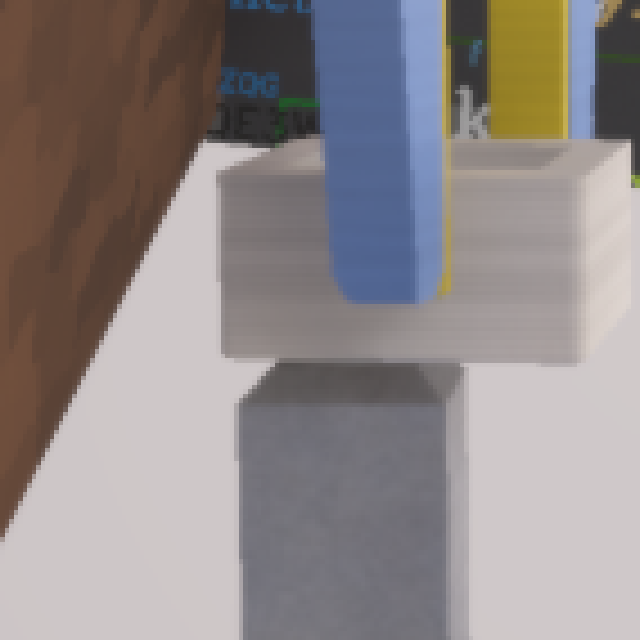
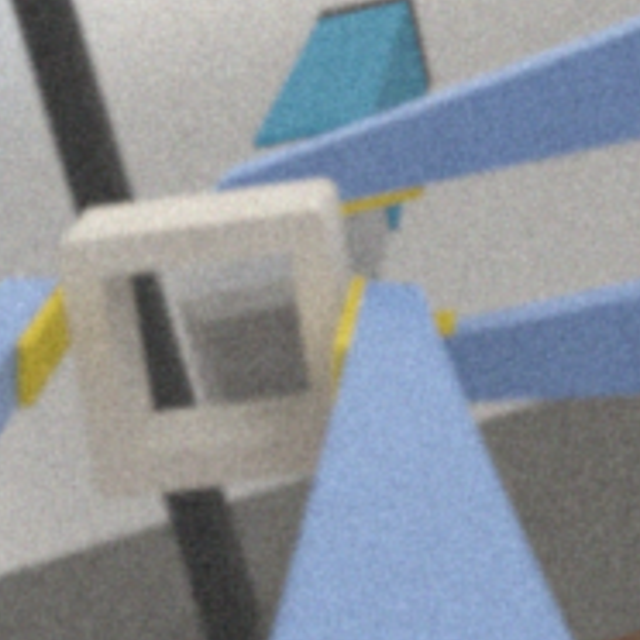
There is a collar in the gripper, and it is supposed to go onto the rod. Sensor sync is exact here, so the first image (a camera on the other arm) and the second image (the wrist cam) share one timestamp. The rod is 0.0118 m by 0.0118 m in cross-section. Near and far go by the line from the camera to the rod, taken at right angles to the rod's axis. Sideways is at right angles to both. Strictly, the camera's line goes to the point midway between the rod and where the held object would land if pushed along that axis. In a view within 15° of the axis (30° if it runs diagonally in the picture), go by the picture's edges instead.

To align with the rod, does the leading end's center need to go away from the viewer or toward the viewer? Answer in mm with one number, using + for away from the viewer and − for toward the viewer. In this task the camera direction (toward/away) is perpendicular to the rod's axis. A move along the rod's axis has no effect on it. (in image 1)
-1.2
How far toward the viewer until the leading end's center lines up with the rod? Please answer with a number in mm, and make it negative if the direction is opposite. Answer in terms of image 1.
1.2
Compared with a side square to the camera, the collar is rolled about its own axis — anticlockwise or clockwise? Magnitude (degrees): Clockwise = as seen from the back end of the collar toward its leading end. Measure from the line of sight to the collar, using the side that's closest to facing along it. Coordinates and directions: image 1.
11 degrees clockwise
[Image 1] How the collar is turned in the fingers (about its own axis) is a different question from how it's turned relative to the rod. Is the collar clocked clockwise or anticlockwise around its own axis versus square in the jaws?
anticlockwise
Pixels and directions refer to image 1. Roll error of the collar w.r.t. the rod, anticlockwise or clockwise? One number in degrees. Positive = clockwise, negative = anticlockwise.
5
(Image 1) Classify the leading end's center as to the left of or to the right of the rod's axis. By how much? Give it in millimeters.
4.7 mm right
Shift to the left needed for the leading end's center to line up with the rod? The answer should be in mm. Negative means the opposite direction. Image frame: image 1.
4.7
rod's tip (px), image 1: (354, 355)
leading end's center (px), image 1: (436, 332)
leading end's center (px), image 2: (227, 316)
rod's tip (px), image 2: (262, 360)
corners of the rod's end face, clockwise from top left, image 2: (202, 323), (300, 302), (322, 397), (225, 418)
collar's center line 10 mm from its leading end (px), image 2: (210, 353)
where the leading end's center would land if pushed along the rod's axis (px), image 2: (228, 312)
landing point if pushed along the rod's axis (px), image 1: (436, 350)
